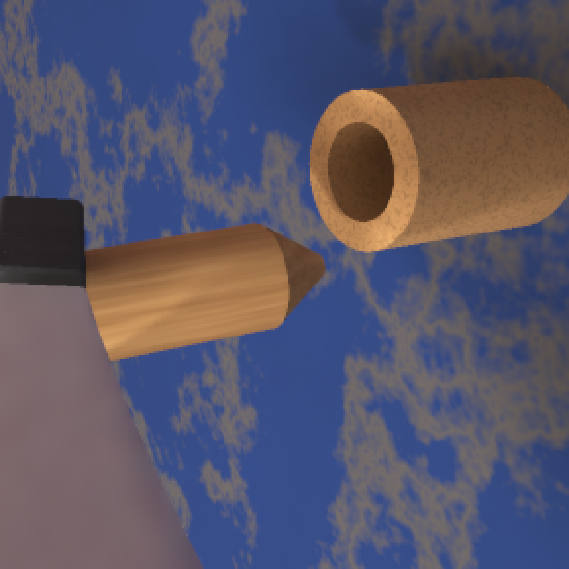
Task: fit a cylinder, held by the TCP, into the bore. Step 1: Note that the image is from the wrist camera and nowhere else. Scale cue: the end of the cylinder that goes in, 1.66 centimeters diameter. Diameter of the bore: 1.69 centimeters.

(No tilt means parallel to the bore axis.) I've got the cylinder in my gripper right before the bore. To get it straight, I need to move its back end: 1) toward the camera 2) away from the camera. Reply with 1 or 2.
1

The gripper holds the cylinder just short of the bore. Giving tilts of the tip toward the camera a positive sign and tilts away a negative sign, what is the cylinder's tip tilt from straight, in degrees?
+6°

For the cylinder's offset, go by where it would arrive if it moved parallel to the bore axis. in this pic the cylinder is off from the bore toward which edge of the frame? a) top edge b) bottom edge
b

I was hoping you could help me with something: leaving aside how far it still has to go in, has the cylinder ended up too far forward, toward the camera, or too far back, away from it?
forward
